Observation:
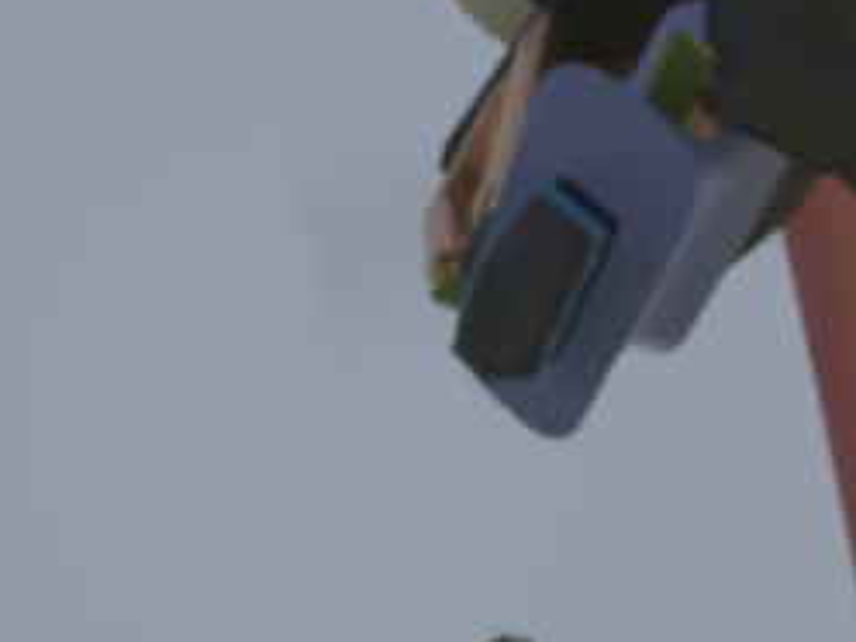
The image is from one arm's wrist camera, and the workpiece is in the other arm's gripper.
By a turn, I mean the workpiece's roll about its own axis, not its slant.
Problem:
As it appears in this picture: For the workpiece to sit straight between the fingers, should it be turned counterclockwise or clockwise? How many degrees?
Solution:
clockwise, 14.4 degrees
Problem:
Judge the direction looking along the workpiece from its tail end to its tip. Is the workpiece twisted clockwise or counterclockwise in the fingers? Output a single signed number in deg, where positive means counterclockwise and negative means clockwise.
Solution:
-14.4
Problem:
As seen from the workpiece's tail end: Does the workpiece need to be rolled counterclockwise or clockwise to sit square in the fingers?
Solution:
counterclockwise
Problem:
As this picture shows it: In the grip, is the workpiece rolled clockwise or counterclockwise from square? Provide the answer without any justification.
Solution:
counterclockwise
